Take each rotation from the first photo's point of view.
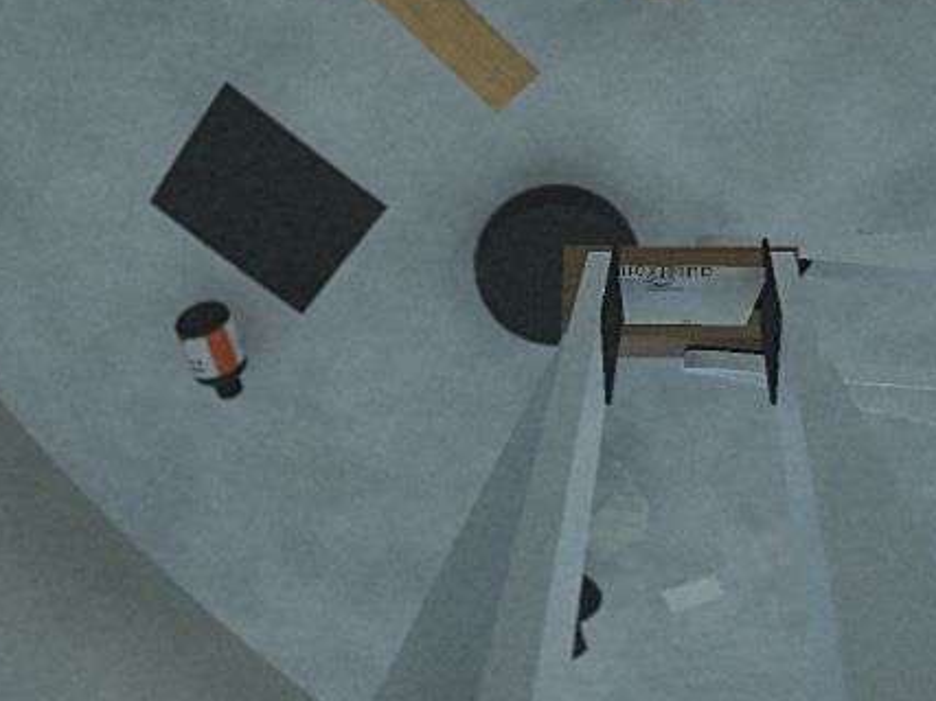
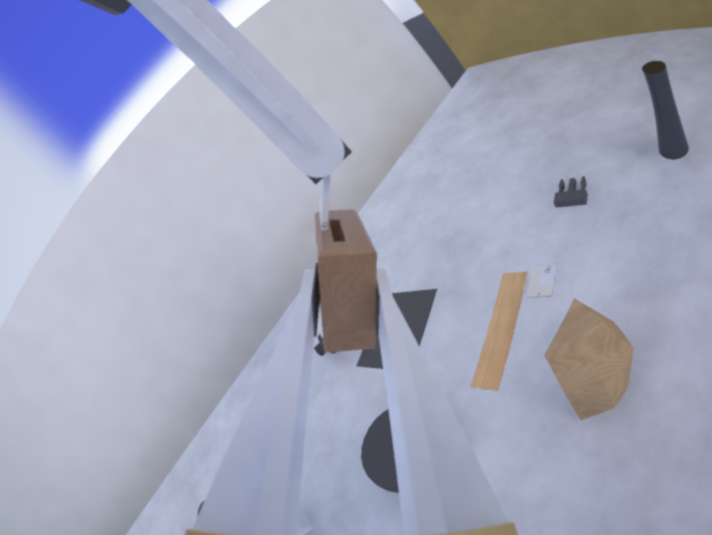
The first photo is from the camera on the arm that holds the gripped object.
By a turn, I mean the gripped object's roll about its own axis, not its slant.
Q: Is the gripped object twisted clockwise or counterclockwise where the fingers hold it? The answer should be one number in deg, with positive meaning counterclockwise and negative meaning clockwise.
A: 0.2

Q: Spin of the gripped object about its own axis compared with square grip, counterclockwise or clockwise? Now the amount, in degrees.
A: 0.2° counterclockwise
